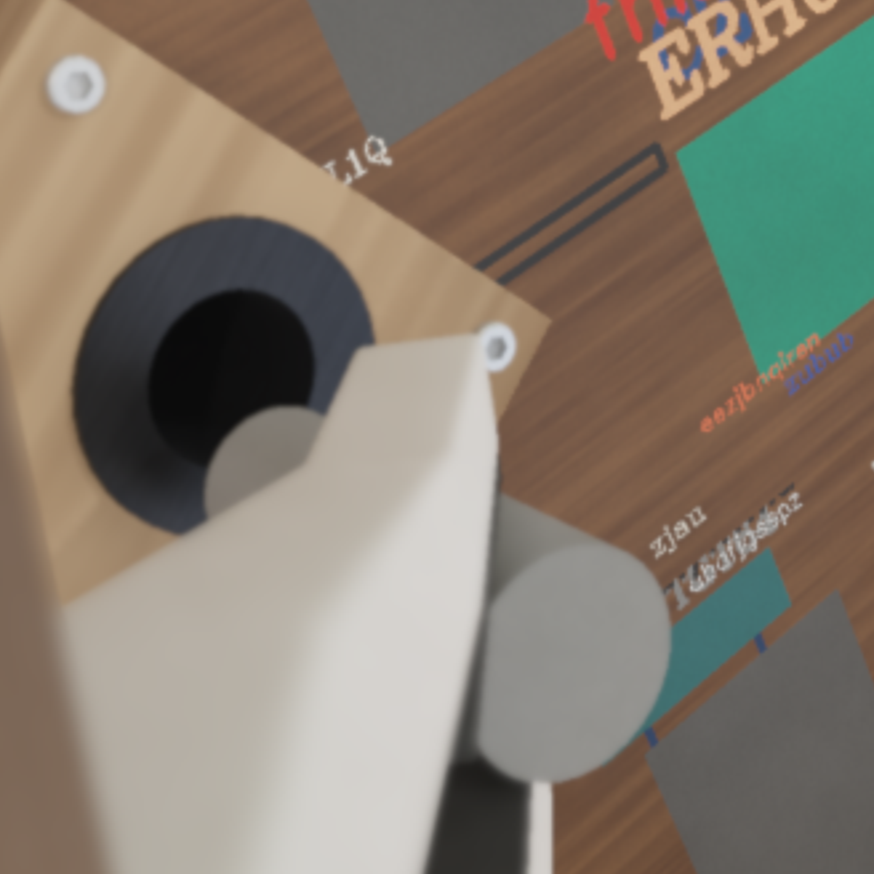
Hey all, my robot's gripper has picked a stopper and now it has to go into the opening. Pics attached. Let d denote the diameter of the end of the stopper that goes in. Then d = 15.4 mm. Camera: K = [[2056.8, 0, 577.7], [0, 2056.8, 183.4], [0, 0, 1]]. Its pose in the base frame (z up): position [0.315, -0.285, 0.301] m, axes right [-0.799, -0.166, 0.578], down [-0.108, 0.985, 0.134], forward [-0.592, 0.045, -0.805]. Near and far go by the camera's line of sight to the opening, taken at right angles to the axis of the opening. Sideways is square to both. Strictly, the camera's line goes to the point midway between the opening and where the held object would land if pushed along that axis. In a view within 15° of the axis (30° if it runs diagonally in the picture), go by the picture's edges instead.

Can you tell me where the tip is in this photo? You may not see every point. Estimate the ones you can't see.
(279, 485)
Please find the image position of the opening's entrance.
(233, 379)
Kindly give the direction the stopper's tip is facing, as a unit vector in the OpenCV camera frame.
[-0.55, -0.15, 0.82]
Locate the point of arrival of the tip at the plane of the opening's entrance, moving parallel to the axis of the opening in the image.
(229, 457)
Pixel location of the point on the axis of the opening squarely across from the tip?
(284, 403)
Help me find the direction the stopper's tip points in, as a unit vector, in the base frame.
[-0.03, -0.02, -1.00]
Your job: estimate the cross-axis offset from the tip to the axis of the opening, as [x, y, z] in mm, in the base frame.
[0.8, -7.0, 0.0]
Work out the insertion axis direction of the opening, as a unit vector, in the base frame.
[0.00, 0.00, -1.00]
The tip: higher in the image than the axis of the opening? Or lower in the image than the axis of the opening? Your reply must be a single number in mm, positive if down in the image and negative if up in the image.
6
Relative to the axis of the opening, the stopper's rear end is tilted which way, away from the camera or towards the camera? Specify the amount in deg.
towards, 1.0 degrees
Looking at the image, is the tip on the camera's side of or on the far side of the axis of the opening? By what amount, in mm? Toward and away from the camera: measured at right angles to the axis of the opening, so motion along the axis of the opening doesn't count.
far side, 3 mm
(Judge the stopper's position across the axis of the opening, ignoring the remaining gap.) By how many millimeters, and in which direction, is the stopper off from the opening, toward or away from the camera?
3 mm away from the camera
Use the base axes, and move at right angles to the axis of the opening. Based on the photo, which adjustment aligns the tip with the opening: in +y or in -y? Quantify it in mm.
-y, 7 mm
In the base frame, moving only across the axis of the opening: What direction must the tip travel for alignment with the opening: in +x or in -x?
+x
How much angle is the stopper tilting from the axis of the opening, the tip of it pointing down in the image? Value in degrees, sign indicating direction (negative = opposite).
-1.4
